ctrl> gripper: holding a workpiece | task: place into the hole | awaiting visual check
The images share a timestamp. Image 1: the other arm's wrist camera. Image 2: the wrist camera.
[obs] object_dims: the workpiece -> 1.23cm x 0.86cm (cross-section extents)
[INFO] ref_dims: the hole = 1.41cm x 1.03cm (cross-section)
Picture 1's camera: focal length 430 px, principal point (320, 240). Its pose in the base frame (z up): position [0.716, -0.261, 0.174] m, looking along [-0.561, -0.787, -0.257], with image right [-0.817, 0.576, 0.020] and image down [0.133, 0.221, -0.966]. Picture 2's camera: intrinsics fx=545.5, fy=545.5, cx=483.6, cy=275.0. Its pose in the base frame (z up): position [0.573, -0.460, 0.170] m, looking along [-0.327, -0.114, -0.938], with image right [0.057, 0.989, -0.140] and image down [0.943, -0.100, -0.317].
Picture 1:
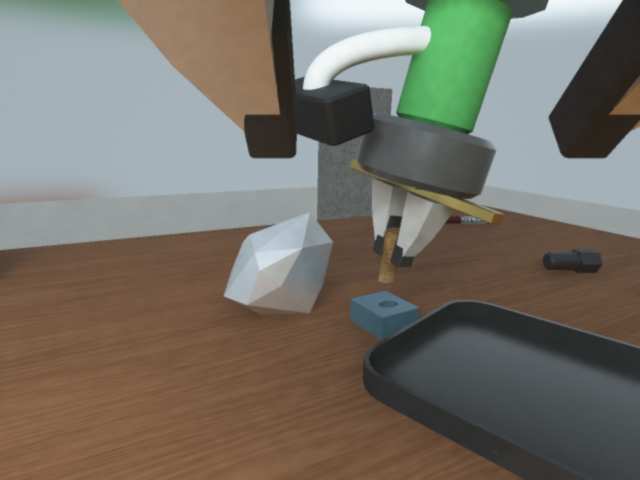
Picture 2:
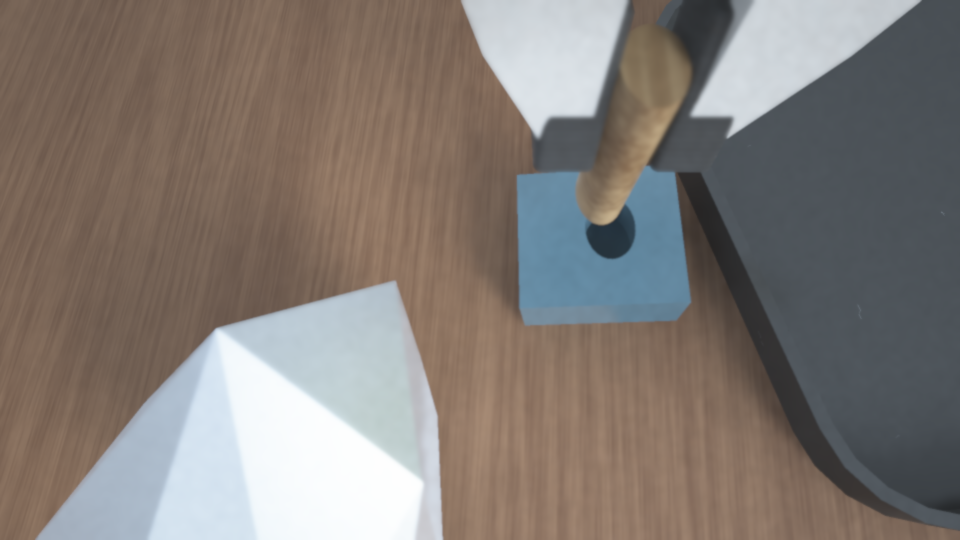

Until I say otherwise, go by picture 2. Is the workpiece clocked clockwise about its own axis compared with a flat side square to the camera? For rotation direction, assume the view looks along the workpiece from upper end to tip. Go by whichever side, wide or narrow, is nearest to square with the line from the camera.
No
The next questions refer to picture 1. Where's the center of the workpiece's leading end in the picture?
(386, 279)
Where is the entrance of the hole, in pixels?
(388, 304)
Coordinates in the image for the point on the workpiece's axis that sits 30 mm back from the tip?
(393, 236)
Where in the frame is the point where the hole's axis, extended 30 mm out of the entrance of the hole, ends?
(391, 260)
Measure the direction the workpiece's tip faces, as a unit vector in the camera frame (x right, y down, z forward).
[-0.09, 0.92, 0.37]
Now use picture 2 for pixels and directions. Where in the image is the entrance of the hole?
(610, 227)
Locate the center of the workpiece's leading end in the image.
(599, 193)
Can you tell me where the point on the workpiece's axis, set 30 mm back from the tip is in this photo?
(645, 86)
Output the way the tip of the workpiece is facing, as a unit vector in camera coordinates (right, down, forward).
[0.00, 0.31, 0.95]
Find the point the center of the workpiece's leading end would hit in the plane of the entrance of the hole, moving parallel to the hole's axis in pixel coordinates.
(594, 228)
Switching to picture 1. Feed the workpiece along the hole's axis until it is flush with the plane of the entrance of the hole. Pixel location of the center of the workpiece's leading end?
(385, 302)
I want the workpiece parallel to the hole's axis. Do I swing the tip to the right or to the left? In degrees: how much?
Right, 5°
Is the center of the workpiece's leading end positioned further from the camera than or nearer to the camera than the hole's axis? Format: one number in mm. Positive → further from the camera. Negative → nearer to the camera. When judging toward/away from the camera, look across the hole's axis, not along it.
2
